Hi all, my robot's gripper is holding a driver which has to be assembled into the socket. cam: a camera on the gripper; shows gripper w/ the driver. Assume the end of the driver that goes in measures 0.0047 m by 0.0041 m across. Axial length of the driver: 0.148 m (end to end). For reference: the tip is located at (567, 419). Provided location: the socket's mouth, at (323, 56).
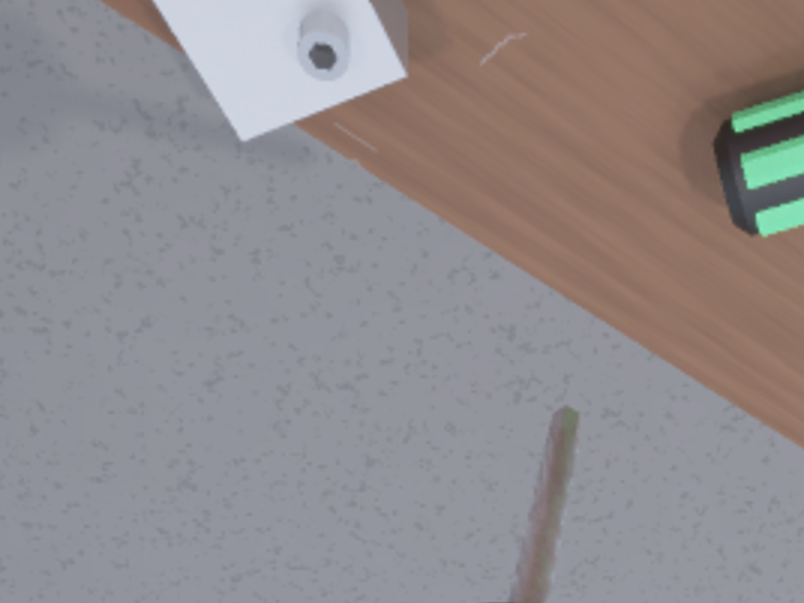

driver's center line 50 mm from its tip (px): (537, 560)
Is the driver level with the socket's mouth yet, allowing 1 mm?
no
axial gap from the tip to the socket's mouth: 79.5 mm
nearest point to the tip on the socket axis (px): (302, 354)
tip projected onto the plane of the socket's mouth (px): (544, 127)
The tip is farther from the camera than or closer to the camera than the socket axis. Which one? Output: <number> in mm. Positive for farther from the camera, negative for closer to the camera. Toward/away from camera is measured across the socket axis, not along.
9.8
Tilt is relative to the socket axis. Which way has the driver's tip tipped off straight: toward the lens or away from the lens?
Away from the lens, by 19°.
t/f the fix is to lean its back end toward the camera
false
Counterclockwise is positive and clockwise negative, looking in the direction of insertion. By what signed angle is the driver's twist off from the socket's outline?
-19°
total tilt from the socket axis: 21°
